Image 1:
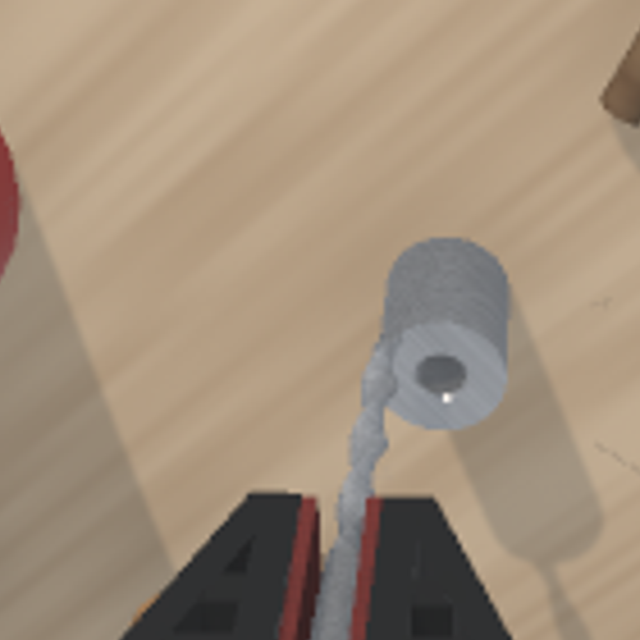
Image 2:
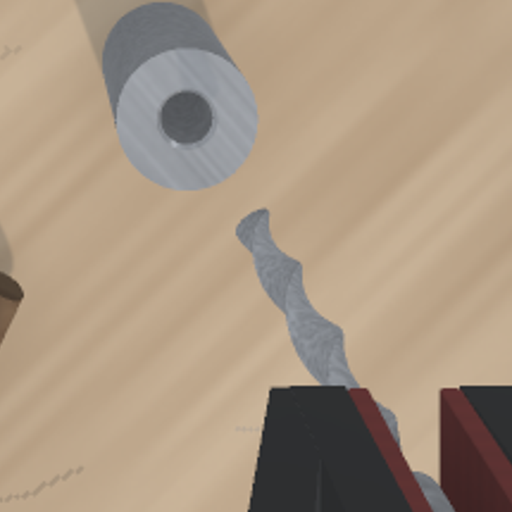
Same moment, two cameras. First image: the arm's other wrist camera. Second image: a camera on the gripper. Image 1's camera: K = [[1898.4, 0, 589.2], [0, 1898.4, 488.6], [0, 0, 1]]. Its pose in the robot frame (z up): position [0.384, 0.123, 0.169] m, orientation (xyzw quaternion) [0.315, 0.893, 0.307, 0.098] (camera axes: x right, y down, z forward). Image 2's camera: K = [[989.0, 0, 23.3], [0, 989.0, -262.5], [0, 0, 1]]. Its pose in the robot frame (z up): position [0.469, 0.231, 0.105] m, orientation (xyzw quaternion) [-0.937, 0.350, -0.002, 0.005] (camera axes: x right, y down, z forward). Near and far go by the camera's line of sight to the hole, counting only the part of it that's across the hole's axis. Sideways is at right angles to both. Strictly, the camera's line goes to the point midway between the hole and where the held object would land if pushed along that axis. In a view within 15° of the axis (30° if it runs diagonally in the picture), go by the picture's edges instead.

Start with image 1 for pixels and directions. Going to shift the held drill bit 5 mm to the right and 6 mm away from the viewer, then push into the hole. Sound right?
No. Swing the held drill bit's tail end 2.0° to the right, pivoting on its leading end. Then make that move, and slide it straight in.
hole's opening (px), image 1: [441, 377]
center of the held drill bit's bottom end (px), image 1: [387, 344]
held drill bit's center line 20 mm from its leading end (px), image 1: [363, 475]
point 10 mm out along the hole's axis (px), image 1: [436, 438]
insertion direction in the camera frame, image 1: [-0.02, -0.61, 0.79]
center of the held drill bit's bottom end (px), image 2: [252, 222]
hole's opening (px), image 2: [187, 119]
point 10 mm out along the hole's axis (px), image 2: [207, 167]
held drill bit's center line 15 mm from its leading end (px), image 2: [310, 325]
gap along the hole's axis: 5 mm
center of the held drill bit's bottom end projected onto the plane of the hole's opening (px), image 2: [239, 196]
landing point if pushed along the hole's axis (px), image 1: [391, 316]
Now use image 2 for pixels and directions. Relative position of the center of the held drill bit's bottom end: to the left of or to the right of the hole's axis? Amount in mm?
right, 1 mm
